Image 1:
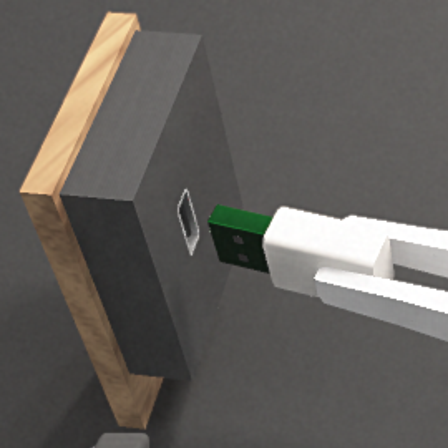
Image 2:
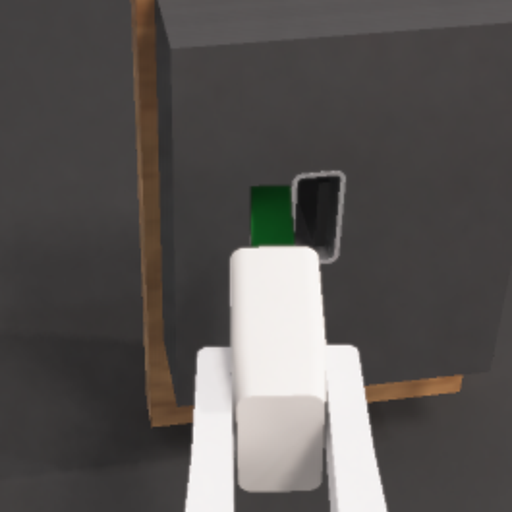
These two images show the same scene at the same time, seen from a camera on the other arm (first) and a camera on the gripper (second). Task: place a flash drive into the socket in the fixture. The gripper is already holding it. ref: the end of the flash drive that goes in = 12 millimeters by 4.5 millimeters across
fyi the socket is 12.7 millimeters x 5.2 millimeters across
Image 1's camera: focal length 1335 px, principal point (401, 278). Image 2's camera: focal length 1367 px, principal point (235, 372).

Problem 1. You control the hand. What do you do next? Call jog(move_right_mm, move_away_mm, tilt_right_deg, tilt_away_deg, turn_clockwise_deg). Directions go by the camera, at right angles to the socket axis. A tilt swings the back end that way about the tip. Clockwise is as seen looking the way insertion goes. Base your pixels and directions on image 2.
jog(5.3, 8.8, 9, 3, 2)
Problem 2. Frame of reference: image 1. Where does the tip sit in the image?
(217, 233)
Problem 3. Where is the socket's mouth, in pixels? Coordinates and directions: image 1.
(188, 222)
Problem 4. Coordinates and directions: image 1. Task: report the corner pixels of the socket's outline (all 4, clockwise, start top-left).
(186, 190), (198, 233), (191, 253), (178, 210)
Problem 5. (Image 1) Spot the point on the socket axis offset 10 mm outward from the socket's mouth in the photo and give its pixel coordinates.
(238, 226)
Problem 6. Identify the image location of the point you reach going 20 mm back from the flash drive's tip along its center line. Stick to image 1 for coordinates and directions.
(317, 256)
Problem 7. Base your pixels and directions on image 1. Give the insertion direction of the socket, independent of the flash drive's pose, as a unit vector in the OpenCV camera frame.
[-0.98, -0.10, 0.17]
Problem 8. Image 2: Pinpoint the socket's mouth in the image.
(316, 219)
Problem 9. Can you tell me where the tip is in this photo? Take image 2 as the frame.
(270, 228)
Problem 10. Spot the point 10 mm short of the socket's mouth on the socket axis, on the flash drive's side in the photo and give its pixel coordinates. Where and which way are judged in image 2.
(334, 272)
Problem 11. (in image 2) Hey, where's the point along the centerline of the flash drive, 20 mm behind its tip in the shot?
(276, 350)
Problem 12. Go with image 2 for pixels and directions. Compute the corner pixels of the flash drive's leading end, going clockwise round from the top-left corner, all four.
(249, 184), (291, 183), (289, 269), (250, 270)
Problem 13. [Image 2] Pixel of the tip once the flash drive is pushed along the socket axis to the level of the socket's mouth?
(254, 179)
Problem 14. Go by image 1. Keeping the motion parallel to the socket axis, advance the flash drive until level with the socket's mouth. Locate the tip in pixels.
(170, 228)
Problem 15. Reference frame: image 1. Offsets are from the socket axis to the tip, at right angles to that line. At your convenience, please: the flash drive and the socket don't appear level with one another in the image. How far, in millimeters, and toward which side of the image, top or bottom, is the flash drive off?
Toward the bottom, 1.5 mm
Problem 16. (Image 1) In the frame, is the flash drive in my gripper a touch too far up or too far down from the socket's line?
down
